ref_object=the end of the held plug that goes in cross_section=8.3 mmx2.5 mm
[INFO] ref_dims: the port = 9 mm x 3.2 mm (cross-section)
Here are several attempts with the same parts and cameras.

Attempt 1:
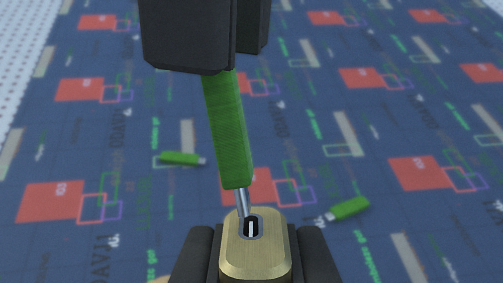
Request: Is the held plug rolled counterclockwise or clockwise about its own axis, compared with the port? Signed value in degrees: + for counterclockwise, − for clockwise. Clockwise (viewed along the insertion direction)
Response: -2

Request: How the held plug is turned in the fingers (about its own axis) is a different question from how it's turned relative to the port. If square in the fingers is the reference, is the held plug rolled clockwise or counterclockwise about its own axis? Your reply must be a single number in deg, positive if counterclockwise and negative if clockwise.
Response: 18

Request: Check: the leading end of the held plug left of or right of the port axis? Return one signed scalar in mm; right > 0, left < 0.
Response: -1
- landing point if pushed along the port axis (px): (245, 222)
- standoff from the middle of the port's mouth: 3 mm

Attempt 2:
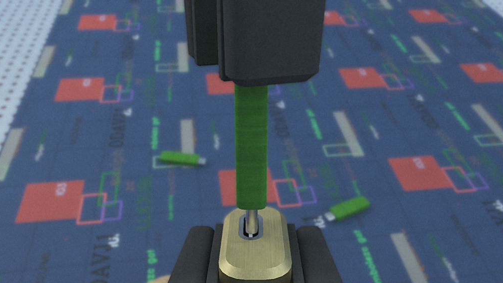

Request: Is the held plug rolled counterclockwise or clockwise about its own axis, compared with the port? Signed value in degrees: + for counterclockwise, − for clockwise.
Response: 0

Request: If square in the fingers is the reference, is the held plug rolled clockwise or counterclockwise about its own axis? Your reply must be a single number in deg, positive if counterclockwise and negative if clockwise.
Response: -22

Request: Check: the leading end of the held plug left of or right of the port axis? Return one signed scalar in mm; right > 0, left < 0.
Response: 0
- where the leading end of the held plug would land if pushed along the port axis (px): (251, 226)
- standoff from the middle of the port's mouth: 0 mm

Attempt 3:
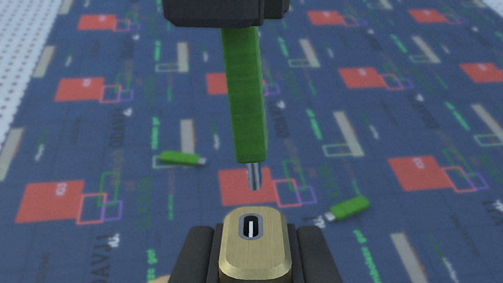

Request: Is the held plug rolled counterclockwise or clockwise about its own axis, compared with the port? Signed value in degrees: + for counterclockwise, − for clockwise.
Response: -3

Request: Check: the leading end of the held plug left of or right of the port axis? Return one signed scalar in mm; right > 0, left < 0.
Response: 1
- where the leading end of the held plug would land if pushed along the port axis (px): (256, 220)
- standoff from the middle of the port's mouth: 9 mm

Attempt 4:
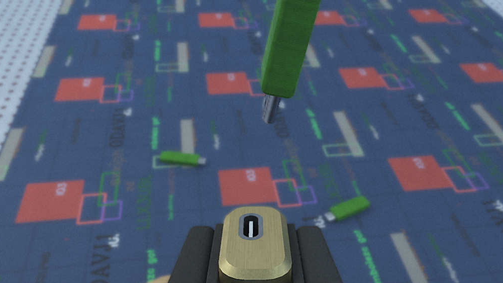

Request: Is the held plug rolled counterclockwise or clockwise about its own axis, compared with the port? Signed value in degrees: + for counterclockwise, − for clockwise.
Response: 0

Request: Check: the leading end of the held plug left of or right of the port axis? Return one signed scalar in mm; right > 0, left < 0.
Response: 3
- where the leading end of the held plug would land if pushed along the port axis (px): (266, 224)
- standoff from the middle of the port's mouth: 25 mm

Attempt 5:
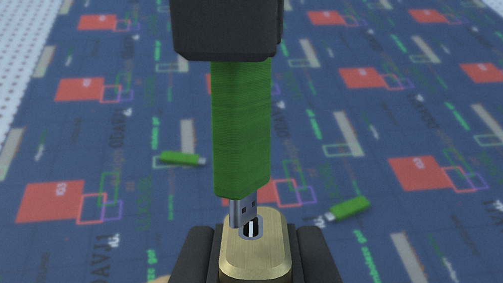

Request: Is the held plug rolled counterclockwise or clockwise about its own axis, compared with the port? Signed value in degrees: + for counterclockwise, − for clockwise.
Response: -30

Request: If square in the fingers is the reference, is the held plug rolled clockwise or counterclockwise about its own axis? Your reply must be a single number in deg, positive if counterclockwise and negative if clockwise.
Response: -24

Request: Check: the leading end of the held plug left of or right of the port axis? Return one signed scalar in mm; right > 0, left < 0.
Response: -2
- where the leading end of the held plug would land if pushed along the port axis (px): (243, 241)
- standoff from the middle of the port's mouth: 5 mm
